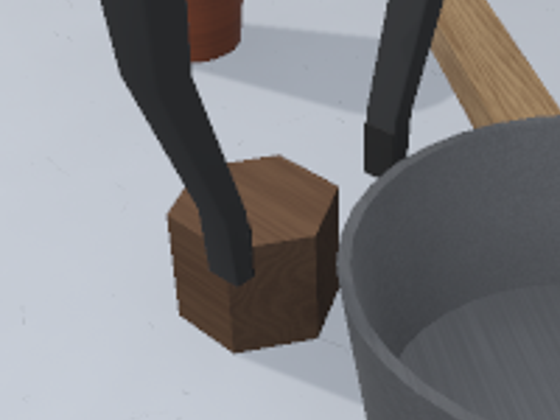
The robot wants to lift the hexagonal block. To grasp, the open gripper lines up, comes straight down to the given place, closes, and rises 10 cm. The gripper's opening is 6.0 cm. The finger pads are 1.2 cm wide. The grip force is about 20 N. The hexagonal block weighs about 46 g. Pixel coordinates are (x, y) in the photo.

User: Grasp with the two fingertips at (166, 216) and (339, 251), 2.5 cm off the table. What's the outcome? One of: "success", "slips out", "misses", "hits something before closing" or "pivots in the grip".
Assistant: success
